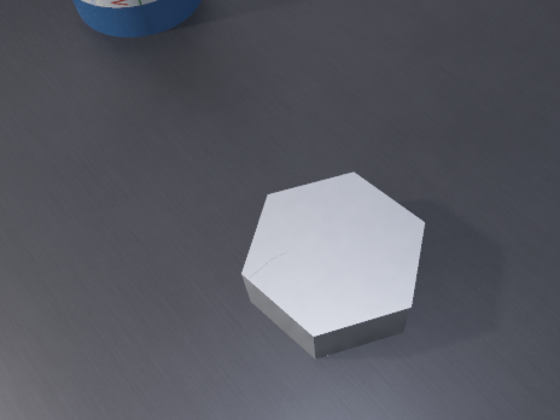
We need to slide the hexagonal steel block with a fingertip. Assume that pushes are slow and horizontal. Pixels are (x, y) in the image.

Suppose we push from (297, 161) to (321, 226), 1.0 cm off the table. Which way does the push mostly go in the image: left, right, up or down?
down

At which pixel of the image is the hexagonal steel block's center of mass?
(335, 263)

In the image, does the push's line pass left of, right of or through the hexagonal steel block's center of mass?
Through it

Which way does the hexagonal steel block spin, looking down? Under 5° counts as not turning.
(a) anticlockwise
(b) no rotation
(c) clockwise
b
